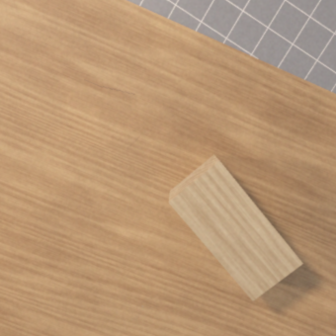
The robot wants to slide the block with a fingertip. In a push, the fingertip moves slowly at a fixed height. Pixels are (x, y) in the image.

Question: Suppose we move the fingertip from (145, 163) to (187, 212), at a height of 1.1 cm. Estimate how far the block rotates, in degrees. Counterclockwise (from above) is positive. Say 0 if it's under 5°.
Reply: 10
